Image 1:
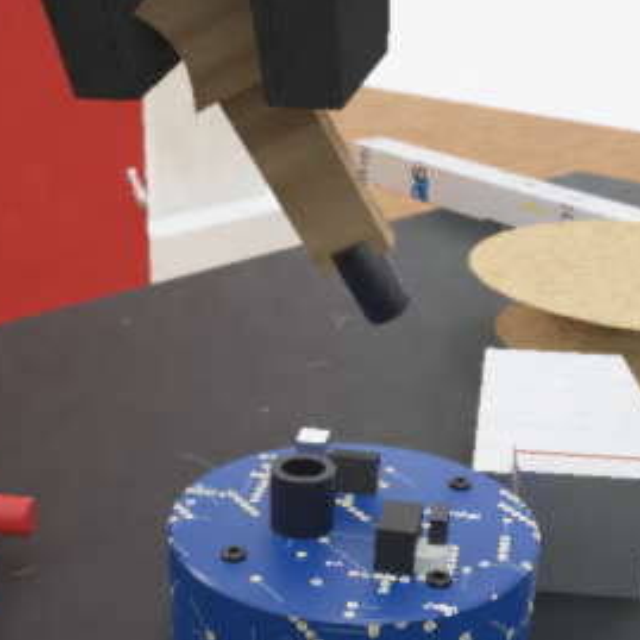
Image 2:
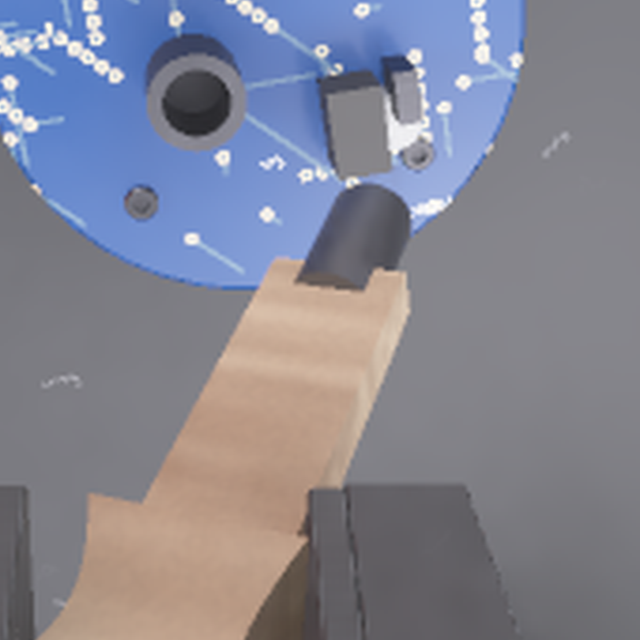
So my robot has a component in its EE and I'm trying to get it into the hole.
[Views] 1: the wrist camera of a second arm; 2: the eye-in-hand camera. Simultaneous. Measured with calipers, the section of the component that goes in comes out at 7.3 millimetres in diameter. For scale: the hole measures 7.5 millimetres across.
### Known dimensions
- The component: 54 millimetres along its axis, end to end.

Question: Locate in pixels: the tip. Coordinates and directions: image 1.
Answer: (389, 309)
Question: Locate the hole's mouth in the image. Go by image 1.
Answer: (303, 467)
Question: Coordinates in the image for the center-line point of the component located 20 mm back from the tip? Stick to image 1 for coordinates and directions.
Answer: (324, 196)
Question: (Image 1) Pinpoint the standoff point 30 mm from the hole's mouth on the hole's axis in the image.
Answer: (307, 291)
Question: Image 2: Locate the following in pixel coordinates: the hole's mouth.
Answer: (197, 103)
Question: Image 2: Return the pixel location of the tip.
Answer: (374, 214)
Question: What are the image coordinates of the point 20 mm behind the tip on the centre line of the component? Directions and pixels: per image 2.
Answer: (301, 369)
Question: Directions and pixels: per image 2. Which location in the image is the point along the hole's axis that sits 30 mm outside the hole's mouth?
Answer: (215, 194)
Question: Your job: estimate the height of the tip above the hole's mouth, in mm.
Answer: 29.7
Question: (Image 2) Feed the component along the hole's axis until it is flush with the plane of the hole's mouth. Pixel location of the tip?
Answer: (325, 121)
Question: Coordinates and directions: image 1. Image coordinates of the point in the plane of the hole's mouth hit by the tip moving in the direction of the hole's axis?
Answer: (379, 488)
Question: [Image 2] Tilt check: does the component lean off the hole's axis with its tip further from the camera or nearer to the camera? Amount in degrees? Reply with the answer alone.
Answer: 10° nearer
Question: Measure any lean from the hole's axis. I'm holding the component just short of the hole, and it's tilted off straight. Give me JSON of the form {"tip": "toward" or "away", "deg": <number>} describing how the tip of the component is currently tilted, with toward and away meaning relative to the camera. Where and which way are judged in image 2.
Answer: {"tip": "toward", "deg": 10}
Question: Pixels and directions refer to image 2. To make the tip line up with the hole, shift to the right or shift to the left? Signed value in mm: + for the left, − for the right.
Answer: 12.4
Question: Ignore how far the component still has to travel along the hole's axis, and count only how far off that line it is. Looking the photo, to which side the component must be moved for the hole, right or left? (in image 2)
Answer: Left
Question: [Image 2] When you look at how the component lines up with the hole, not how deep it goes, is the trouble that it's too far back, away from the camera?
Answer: Yes
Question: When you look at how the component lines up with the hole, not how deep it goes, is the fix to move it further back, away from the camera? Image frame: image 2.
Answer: No
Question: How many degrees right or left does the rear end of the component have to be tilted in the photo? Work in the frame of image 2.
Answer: 30° right.
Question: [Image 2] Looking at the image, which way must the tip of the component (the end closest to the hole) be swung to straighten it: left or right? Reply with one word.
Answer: left
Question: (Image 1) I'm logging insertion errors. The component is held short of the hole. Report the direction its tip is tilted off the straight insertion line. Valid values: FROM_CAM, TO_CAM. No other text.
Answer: FROM_CAM
